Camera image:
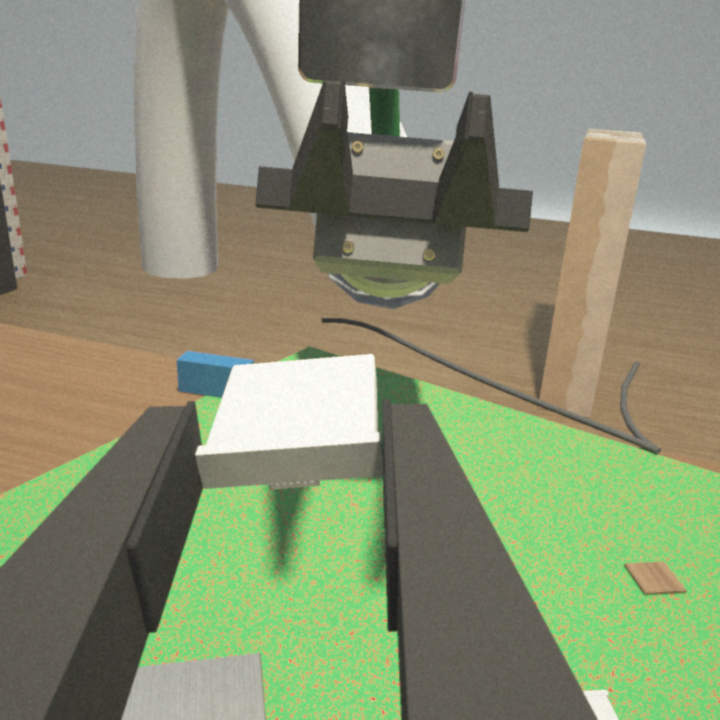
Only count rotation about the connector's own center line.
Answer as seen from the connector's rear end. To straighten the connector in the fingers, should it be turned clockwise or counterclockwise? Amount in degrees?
Clockwise, 5 degrees
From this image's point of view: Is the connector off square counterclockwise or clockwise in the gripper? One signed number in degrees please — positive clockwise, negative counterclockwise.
-5
